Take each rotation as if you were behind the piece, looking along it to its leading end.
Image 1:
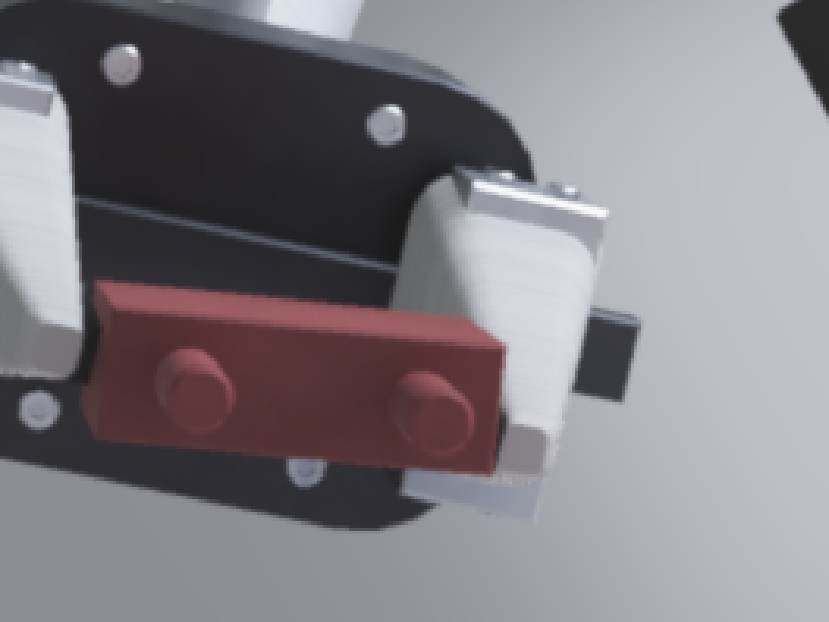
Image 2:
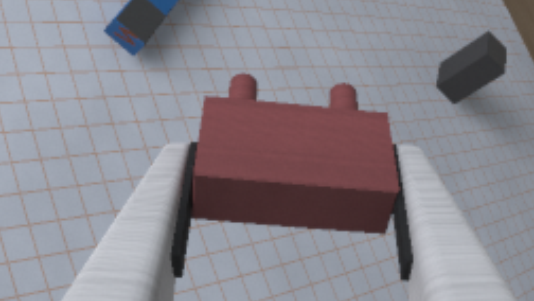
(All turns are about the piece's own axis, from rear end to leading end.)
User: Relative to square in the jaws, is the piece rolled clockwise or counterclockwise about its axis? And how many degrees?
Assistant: 6° clockwise

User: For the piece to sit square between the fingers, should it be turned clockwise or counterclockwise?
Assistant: counterclockwise

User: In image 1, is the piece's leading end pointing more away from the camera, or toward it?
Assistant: toward
